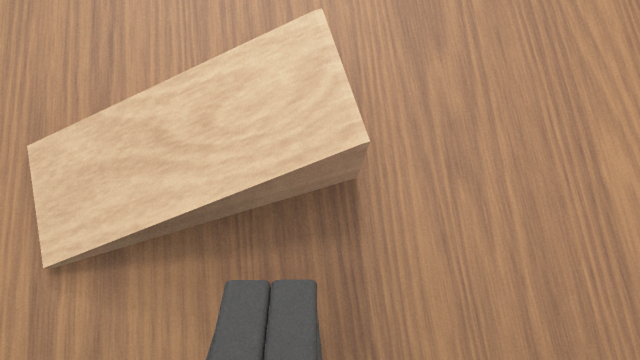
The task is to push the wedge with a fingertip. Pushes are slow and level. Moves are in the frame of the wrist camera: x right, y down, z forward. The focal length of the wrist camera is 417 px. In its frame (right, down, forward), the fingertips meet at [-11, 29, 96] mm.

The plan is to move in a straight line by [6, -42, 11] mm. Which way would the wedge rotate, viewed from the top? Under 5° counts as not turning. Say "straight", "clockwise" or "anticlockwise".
anticlockwise
